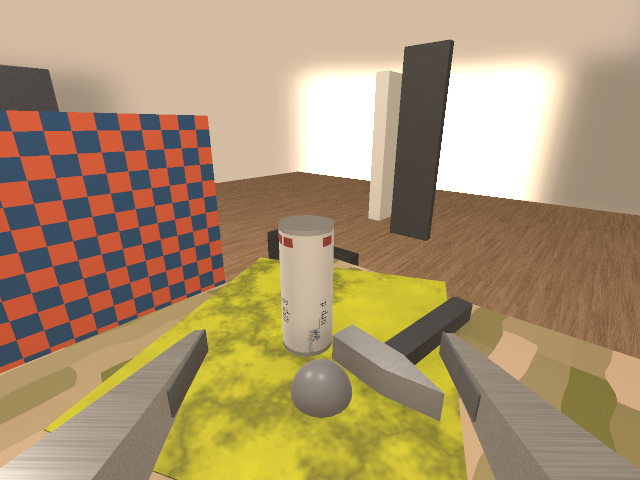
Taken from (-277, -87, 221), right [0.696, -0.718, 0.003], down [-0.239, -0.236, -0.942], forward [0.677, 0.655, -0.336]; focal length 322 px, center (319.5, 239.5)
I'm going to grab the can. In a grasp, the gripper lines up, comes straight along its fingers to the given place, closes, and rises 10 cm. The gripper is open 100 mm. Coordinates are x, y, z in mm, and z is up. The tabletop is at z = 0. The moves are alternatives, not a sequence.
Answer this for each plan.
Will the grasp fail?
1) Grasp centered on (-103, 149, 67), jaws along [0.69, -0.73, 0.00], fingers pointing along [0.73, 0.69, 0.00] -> Yes
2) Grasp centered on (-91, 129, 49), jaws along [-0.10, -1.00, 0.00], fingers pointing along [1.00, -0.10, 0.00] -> Yes
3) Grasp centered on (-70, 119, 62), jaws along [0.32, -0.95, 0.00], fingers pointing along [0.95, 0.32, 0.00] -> No
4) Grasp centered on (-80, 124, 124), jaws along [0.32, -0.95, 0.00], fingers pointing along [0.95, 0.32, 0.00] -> No
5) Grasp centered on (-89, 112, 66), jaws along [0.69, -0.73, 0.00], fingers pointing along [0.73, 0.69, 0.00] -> Yes
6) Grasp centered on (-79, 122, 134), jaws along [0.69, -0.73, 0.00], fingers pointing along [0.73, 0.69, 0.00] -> No
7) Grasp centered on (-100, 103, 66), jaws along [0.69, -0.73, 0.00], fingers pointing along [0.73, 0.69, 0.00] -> Yes
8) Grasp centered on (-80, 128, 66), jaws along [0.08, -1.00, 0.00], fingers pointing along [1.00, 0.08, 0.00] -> No
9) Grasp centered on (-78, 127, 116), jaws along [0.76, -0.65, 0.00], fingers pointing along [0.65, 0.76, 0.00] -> No
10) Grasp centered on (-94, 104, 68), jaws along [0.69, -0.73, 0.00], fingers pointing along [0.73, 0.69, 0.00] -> Yes
